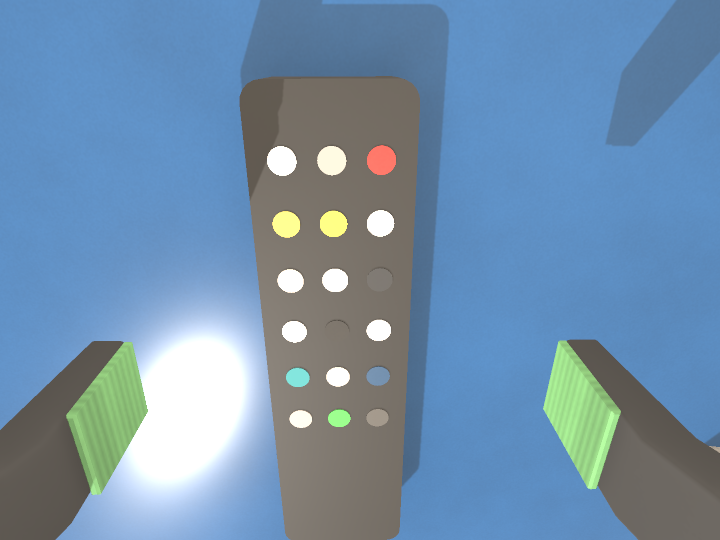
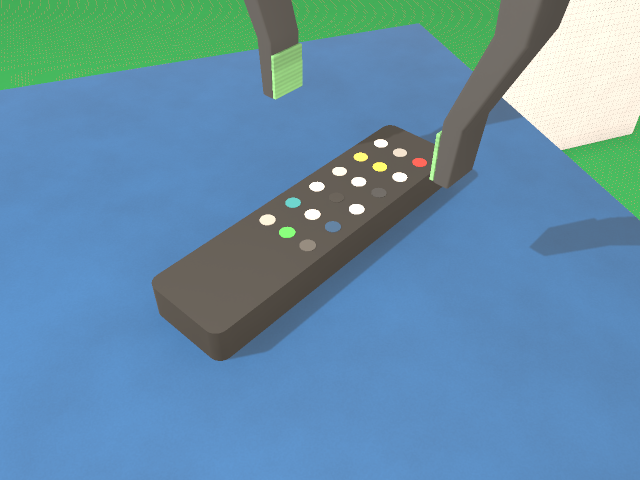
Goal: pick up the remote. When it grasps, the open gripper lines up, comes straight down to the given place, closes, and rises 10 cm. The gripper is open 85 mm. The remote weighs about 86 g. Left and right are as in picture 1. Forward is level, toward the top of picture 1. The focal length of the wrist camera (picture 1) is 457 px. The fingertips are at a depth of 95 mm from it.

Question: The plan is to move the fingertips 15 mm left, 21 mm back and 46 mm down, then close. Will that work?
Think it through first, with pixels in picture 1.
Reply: Open fingertips: [165, 340] and [433, 339]
Their height above the table: 5 mm
Way in: clear.
The fingers overlap it by 12 mm from their tips.
Width at the pads: 41 mm
Once gripped, the pads press on it head-on.
Weight: about 86 g
Center of mass: [338, 349], 1 mm horizontally from the middle of where it's gripped
The pads can hold that.
Answer: Yes
